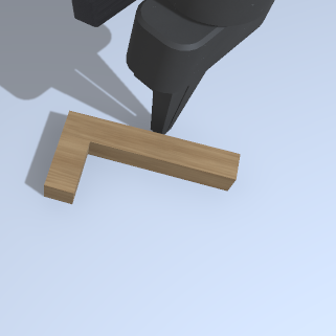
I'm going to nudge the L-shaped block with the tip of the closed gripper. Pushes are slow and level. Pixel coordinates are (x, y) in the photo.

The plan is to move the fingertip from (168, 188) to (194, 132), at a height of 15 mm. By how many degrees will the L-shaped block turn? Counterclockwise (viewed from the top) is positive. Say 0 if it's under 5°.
29
